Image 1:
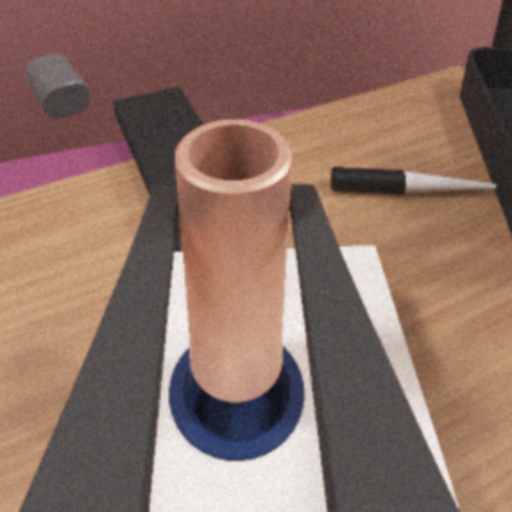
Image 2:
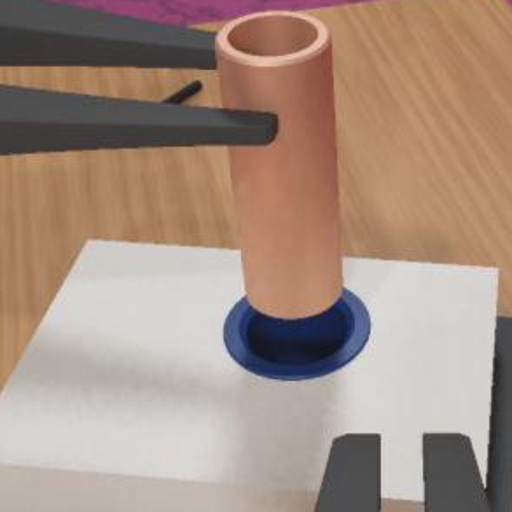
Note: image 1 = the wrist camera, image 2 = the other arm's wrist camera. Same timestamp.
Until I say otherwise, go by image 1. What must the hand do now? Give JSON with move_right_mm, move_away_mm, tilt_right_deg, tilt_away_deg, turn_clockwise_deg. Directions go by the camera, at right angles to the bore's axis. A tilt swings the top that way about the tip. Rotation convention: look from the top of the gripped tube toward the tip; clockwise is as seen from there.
{"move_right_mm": 0.0, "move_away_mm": -0.2, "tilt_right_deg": 0, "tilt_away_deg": 0, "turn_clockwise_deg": 0}
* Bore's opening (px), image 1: (236, 386)
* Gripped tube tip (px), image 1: (236, 356)
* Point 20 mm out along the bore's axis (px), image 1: (236, 346)
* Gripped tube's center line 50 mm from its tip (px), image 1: (234, 237)
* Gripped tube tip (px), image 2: (294, 285)
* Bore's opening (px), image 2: (297, 324)
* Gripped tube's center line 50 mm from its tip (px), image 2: (281, 136)
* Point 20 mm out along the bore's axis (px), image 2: (292, 271)
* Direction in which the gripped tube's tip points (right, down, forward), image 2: [0.00, 0.79, 0.61]
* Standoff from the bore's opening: 1.48 cm
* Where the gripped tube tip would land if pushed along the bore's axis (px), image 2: (297, 324)
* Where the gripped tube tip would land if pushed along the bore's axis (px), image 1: (236, 385)
